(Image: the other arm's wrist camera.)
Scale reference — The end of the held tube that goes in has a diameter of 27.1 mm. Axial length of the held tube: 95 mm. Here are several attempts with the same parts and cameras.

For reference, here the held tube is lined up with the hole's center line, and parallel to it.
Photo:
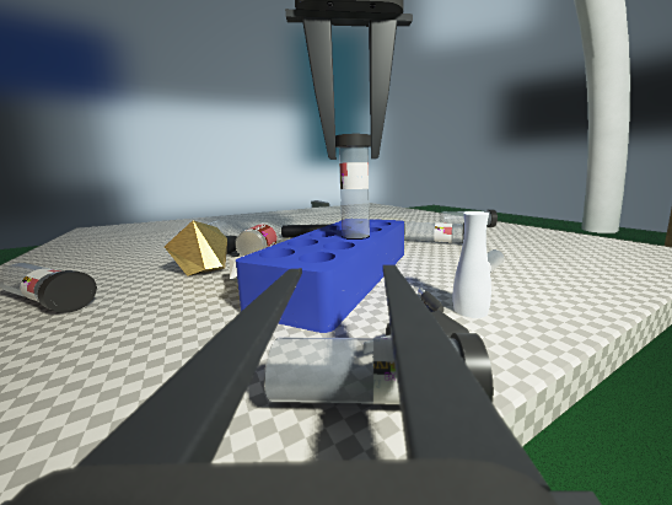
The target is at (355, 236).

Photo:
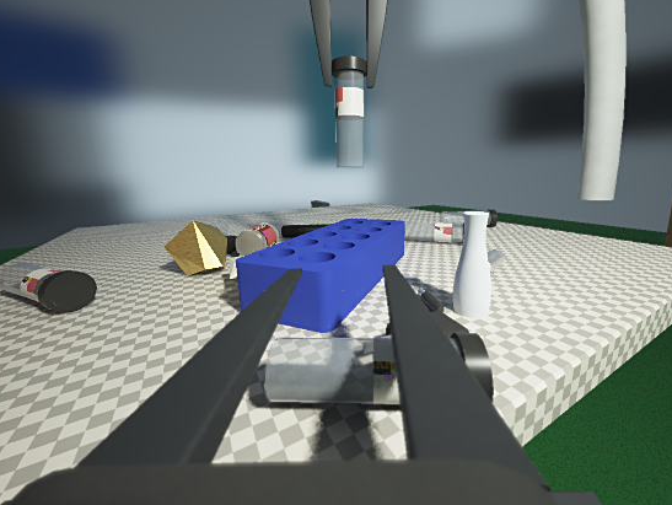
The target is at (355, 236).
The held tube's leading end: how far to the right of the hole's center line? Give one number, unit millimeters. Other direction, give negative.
-3.8
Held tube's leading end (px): (349, 167)

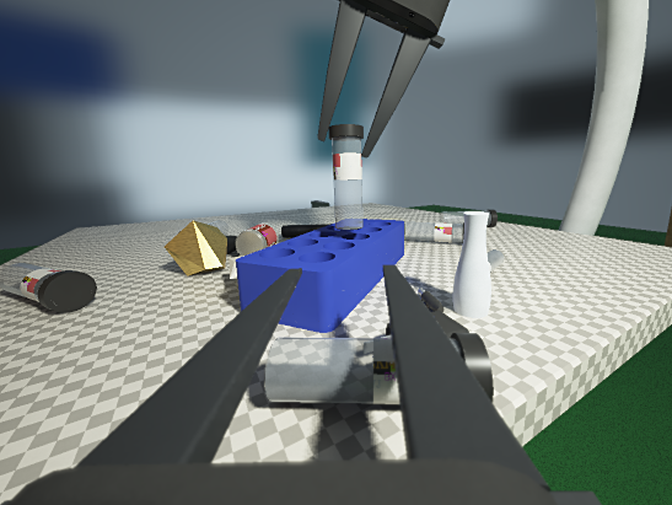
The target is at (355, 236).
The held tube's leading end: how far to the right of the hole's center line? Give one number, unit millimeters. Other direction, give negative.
-6.0
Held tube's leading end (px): (349, 228)

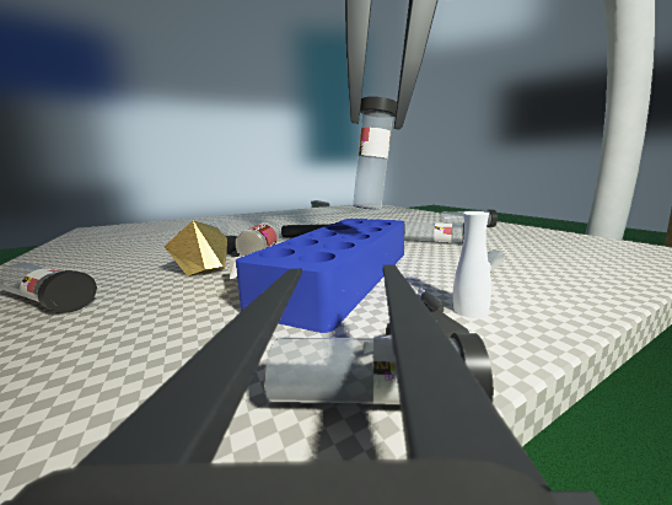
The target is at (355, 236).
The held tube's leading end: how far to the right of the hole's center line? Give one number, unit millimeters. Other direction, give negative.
11.4
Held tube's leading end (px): (366, 207)

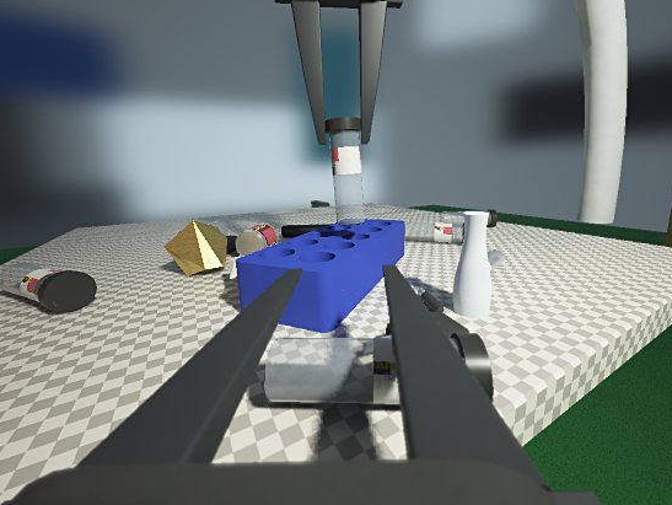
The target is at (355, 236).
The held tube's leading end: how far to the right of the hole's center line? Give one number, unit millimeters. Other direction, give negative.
-4.2
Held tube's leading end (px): (351, 223)

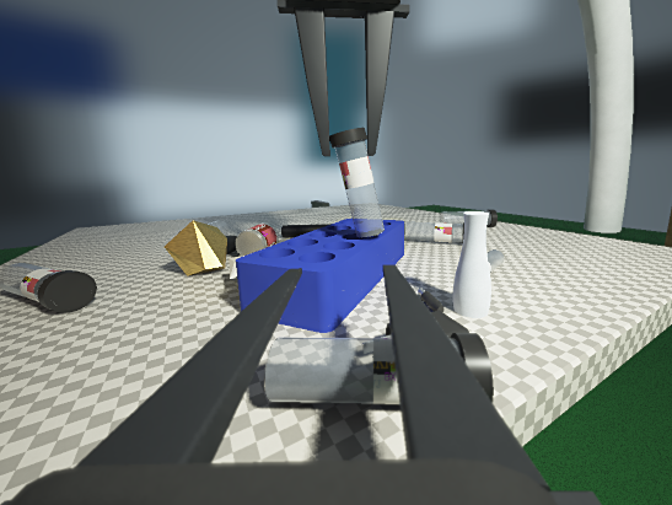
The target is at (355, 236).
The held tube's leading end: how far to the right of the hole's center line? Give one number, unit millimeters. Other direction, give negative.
14.6
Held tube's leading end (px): (370, 233)

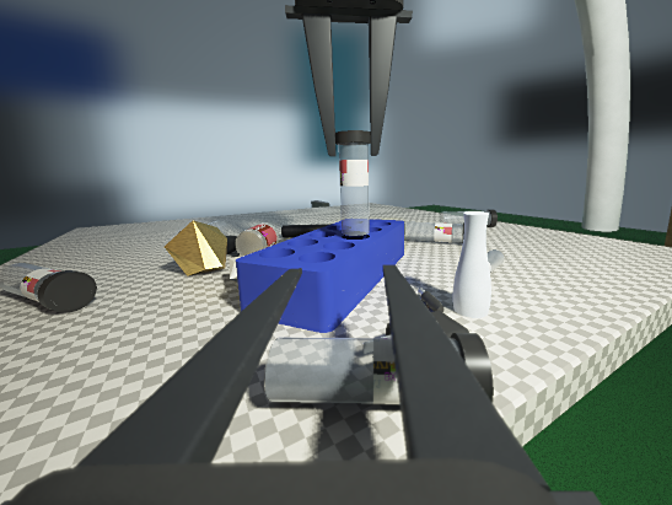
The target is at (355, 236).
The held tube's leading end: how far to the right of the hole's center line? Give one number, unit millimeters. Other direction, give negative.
-0.1
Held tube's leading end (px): (355, 233)
